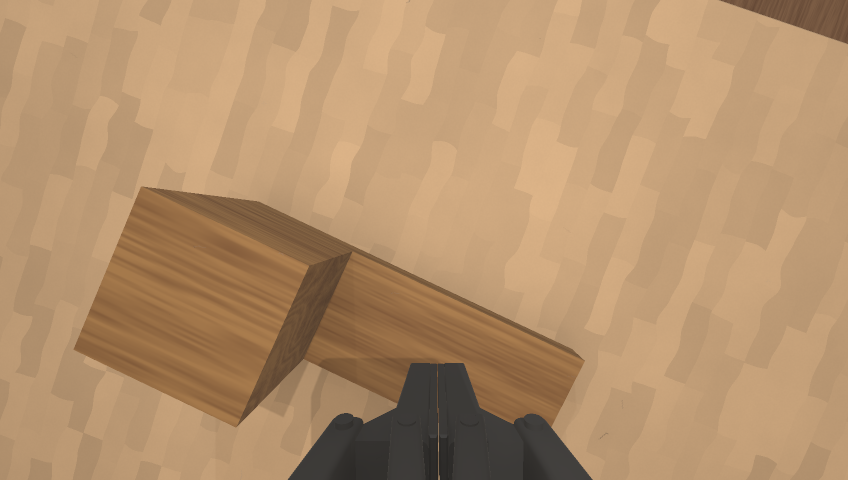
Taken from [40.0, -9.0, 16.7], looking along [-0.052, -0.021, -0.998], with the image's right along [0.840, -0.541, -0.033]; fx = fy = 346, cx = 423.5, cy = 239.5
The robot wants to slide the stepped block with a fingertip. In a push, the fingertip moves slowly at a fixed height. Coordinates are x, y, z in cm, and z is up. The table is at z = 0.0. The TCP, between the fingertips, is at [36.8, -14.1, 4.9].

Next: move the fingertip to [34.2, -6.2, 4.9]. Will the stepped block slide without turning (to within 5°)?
No

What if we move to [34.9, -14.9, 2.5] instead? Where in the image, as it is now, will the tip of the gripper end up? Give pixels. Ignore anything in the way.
[408, 406]

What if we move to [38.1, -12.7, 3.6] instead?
[445, 333]

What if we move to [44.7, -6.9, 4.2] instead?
[514, 99]

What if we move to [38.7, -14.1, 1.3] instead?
[472, 334]
